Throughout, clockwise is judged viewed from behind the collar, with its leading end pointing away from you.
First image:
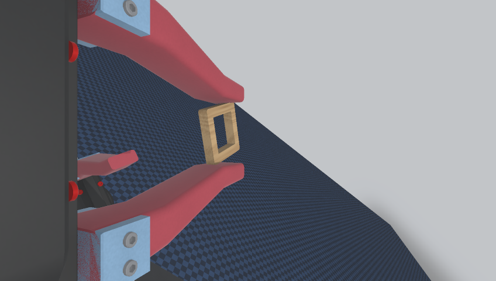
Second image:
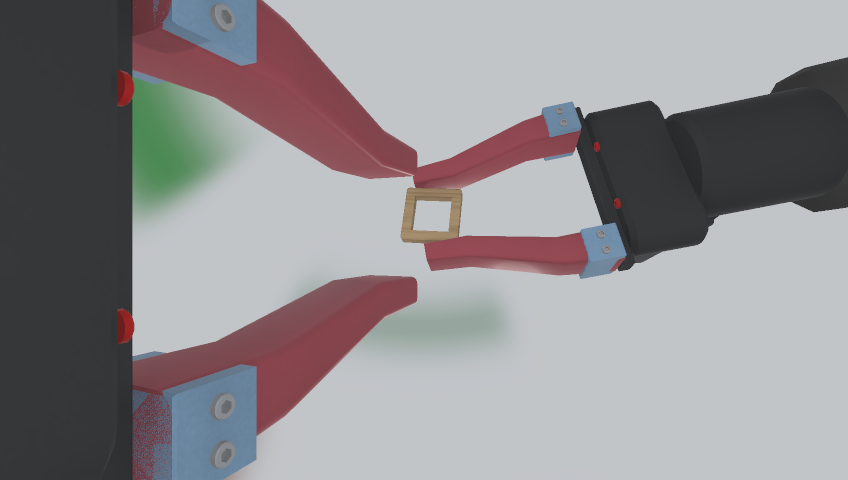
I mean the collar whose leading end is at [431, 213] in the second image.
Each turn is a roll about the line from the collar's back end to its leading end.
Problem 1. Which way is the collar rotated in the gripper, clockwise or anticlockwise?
anticlockwise
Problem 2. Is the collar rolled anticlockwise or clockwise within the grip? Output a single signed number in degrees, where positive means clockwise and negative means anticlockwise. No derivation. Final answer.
-15
